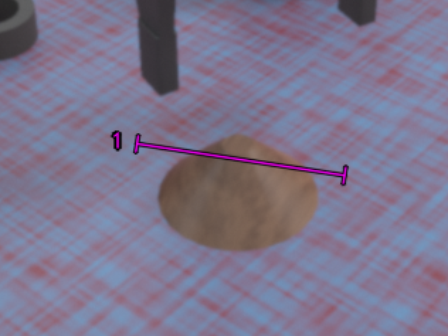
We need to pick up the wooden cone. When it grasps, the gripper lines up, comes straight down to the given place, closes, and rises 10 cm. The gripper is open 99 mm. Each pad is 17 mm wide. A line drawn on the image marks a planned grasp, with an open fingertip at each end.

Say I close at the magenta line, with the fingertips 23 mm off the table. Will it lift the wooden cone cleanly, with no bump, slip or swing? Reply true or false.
false
